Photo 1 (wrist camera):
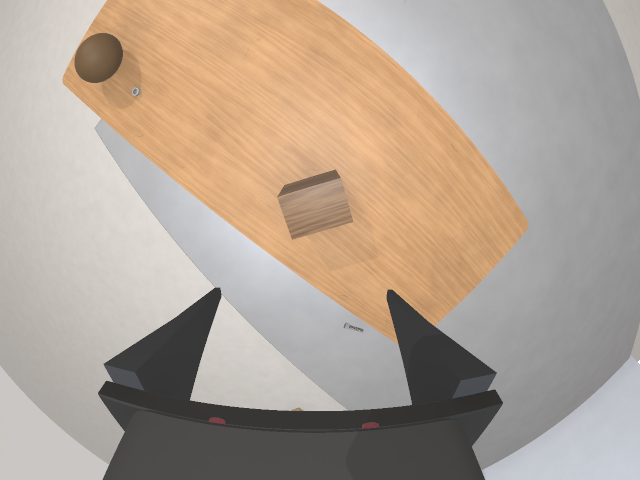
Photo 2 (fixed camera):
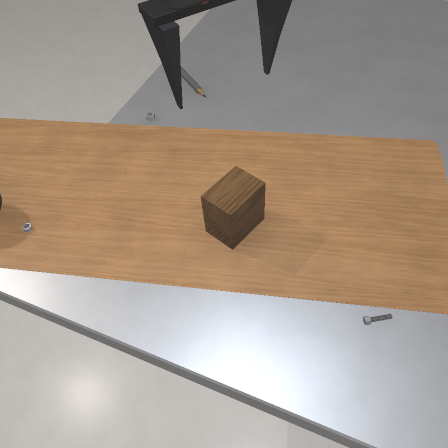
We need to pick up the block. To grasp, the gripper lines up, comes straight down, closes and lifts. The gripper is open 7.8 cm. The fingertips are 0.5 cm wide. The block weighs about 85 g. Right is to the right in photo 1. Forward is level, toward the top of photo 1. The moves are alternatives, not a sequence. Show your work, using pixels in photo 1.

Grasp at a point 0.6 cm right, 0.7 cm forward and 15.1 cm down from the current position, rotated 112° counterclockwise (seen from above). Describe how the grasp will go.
Open fingertips: (299, 163) and (328, 238)
Their height above the table: 3.6 cm
Way in: clear.
The fingers overlap it by 2.5 cm from their tips.
Width at the pads: 4.1 cm
Once gripped, the pads press on it head-on.
Weight: about 85 g
Center of mass: (315, 201), 0.1 cm horizontally from the middle of where it's gripped
The pads can hold that.
Answer: It's held firmly, and lifts cleanly.

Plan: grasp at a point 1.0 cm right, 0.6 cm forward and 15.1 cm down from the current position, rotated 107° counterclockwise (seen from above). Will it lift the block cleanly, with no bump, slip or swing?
Open fingertips: (307, 164) and (330, 240)
Their height above the table: 3.6 cm
Way in: clear.
The fingers overlap it by 2.5 cm from their tips.
Width at the pads: 4.0 cm
Once gripped, the pads press on it head-on.
Weight: about 85 g
Center of mass: (315, 201), 0.3 cm horizontally from the middle of where it's gripped
The pads can hold that.
Answer: Yes.

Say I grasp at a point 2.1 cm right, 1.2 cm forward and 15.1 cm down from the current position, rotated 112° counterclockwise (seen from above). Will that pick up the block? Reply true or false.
Open fingertips: (316, 158) and (344, 233)
Their height above the table: 3.6 cm
Way in: clear.
The fingers overlap it by 2.5 cm from their tips.
Width at the pads: 4.1 cm
Once gripped, the pads press on it head-on.
Weight: about 85 g
Center of mass: (315, 201), 1.6 cm horizontally from the middle of where it's gripped
The pads can hold that.
Answer: true

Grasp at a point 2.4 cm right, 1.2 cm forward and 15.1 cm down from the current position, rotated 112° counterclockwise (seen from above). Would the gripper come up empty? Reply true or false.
Open fingertips: (319, 158) and (347, 233)
Their height above the table: 3.6 cm
Way in: clear.
The fingers overlap it by 2.5 cm from their tips.
Width at the pads: 4.1 cm
Once gripped, the pads press on it head-on.
Weight: about 85 g
Center of mass: (315, 201), 1.9 cm horizontally from the middle of where it's gripped
The pads can hold that.
Answer: false

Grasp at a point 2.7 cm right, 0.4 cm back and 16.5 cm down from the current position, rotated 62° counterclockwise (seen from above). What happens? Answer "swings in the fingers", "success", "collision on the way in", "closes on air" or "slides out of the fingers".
Open fingertips: (317, 241) and (355, 176)
Their height above the table: 2.2 cm
Way in: clear.
The fingers overlap it by 3.9 cm from their tips.
They meet a corner or a slope.
That's too steep for friction to hold.
Answer: slides out of the fingers
